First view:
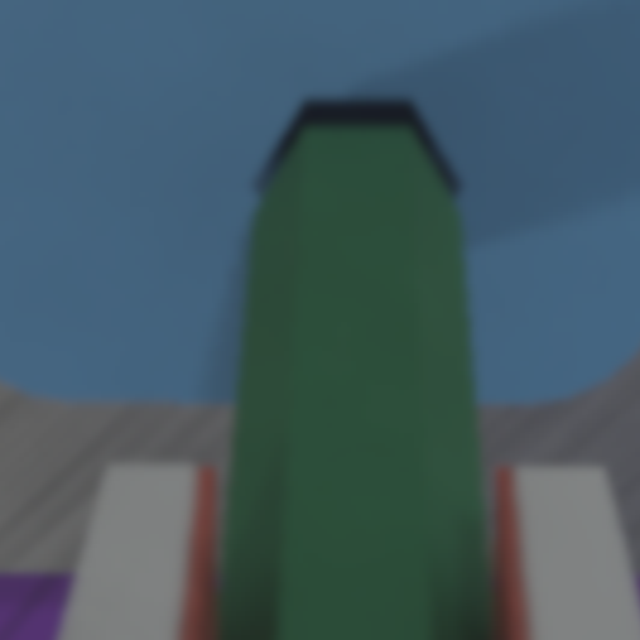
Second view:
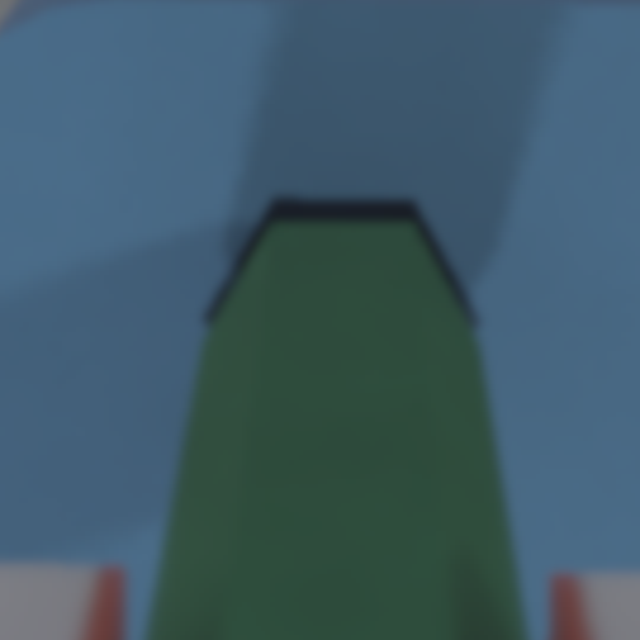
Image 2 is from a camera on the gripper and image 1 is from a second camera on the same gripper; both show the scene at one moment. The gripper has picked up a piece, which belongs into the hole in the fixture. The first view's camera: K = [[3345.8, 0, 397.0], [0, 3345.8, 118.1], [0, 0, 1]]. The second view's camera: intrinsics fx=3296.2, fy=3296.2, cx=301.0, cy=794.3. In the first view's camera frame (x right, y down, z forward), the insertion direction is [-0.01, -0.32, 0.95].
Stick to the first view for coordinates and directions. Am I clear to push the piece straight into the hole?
Yes. It's lined up and straight, so guide it straight in.
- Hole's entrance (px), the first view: (357, 186)
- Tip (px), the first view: (357, 214)
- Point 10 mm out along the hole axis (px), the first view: (357, 231)
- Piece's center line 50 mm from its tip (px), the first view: (355, 495)
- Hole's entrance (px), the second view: (341, 319)
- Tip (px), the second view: (341, 343)
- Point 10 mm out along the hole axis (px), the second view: (341, 357)
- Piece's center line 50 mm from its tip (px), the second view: (337, 602)
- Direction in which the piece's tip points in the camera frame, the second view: [0.01, -0.35, 0.94]
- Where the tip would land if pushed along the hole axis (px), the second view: (341, 319)
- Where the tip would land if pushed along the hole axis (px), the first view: (357, 186)
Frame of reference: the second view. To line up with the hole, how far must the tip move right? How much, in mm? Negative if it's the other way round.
0
